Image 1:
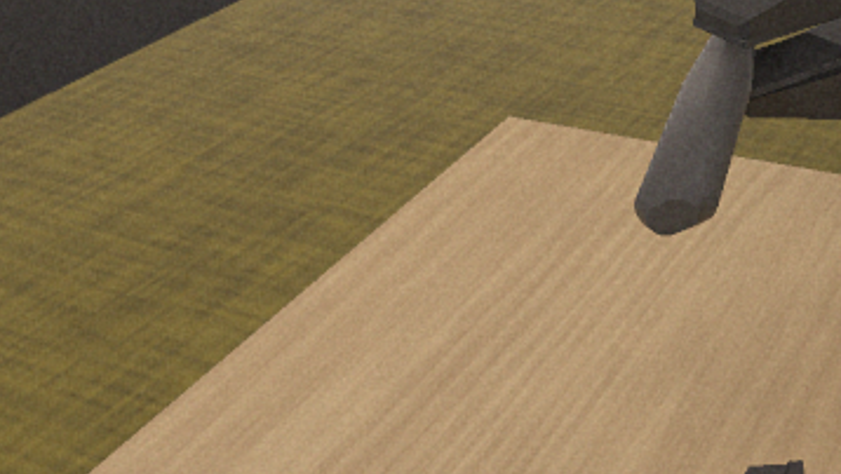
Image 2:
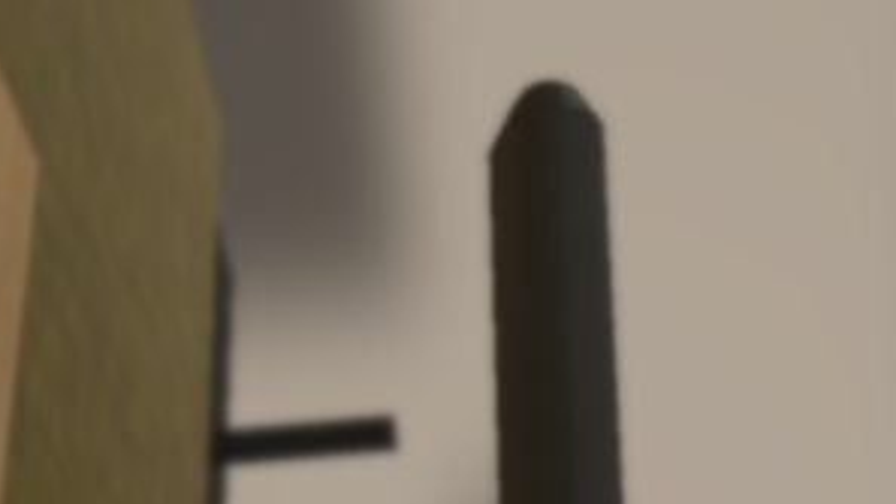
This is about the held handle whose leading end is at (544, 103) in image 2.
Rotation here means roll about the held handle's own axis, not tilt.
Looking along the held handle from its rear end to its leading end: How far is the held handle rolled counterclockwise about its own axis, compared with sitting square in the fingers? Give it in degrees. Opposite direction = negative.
-25.8
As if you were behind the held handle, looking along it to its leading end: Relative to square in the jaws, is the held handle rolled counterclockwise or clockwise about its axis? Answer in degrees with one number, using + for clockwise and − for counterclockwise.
25.8
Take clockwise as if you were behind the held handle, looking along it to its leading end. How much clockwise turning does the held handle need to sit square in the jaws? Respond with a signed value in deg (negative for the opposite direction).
-25.8
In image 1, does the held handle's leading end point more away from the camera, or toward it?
toward
